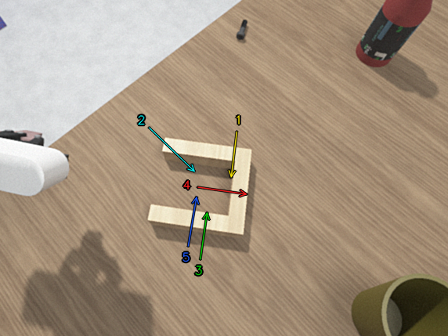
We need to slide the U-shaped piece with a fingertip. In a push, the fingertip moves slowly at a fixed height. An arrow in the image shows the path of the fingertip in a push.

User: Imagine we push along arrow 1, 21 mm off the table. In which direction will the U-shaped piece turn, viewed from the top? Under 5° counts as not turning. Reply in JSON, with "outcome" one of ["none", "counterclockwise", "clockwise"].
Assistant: {"outcome": "clockwise"}
